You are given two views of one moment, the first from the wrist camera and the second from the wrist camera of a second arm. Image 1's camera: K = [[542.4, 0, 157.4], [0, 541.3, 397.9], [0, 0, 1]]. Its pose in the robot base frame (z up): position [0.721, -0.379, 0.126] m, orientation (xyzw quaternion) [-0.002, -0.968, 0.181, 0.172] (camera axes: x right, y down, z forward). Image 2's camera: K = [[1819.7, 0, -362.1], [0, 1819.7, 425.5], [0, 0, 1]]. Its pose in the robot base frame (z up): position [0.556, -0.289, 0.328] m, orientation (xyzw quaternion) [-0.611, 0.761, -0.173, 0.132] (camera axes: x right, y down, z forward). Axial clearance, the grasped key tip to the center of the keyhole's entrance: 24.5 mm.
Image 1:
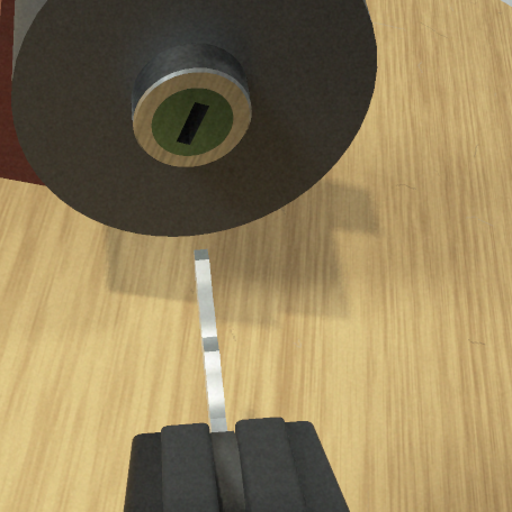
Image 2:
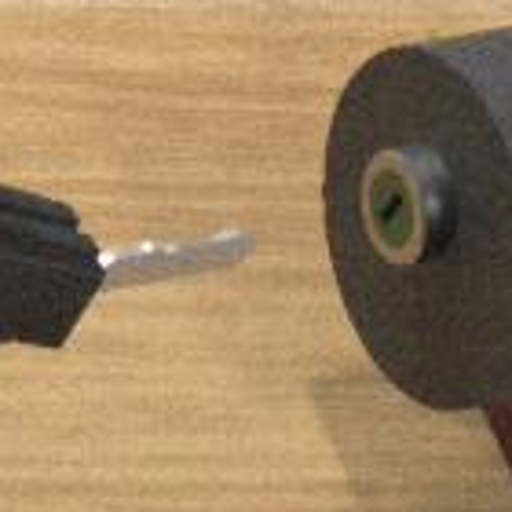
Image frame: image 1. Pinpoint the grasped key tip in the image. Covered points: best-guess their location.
(200, 254)
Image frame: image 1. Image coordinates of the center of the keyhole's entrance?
(192, 124)
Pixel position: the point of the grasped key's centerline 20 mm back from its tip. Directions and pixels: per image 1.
(212, 371)
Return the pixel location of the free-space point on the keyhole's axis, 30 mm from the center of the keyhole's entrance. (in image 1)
(210, 276)
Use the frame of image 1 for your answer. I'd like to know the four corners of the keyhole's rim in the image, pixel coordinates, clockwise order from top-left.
(194, 101), (209, 105), (190, 144), (176, 141)
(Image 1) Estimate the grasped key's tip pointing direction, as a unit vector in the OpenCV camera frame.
[-0.06, -0.94, 0.34]
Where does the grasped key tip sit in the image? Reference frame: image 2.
(251, 241)
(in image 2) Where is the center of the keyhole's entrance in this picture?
(391, 208)
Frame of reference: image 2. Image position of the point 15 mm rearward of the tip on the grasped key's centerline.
(168, 257)
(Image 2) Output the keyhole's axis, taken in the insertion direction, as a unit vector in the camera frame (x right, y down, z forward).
[0.98, -0.19, 0.10]
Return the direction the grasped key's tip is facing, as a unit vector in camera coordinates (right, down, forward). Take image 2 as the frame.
[0.98, -0.19, 0.09]
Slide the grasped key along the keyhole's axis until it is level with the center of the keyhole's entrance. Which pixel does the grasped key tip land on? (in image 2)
(386, 215)
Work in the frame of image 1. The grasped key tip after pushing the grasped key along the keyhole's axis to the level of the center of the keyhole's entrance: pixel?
(187, 134)
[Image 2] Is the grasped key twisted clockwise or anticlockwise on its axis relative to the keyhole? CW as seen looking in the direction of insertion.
Anticlockwise
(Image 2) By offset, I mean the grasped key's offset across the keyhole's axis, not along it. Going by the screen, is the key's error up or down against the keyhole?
The error is down on the screen.
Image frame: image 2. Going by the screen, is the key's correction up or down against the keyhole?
The correction is up on the screen.
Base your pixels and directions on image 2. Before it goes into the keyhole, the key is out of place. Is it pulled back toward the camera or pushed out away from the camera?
Pushed out
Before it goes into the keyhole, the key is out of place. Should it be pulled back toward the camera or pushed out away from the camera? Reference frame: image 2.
Pulled back
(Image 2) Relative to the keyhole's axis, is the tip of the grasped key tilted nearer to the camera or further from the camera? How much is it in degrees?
1 deg nearer
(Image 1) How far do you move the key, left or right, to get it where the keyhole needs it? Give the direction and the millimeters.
1.1 mm right
